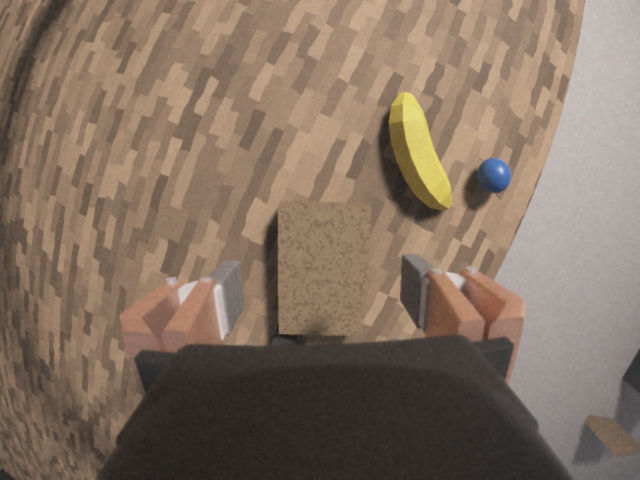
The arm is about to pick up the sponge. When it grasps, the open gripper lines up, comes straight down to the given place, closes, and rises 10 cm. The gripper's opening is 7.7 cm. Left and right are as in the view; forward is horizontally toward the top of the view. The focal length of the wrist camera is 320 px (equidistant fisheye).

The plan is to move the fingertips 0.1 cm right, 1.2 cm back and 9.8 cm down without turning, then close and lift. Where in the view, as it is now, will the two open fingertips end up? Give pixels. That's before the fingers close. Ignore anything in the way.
(272, 256) and (370, 253)

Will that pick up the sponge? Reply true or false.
true

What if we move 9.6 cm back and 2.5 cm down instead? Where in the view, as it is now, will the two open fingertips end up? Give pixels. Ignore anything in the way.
(264, 402) and (377, 399)

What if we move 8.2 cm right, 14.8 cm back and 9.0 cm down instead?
(366, 398) and (444, 388)

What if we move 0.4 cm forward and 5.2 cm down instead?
(260, 251) and (380, 246)

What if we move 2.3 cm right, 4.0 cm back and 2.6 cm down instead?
(295, 332) and (420, 325)
